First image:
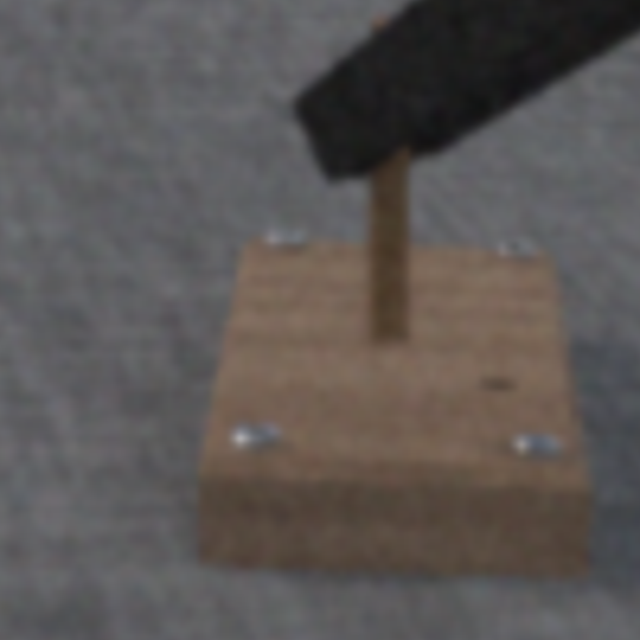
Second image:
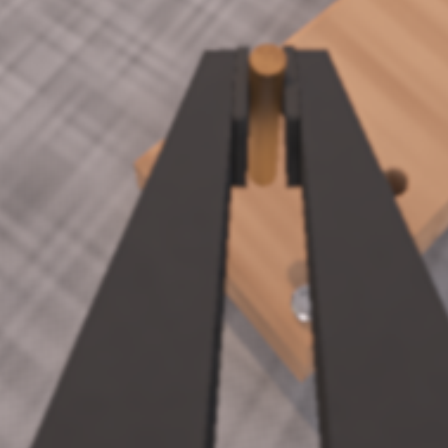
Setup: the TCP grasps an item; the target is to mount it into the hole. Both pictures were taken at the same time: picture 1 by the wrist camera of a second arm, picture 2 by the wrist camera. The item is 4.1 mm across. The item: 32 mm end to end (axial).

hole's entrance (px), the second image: (395, 181)
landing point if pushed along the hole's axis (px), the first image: (385, 433)
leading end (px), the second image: (262, 172)
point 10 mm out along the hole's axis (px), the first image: (500, 295)
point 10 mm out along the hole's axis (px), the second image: (405, 154)
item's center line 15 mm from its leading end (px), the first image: (389, 192)
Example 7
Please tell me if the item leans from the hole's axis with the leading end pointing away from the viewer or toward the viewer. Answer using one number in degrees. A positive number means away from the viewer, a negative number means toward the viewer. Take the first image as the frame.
0
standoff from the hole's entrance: 10.3 mm
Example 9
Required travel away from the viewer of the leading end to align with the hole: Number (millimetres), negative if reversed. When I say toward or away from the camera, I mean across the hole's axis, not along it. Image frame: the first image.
18.0
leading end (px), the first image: (387, 337)
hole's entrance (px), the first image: (496, 384)
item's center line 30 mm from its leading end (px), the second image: (267, 66)
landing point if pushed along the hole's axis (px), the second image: (260, 200)
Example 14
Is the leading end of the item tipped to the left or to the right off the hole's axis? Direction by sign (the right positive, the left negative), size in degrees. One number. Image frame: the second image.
1
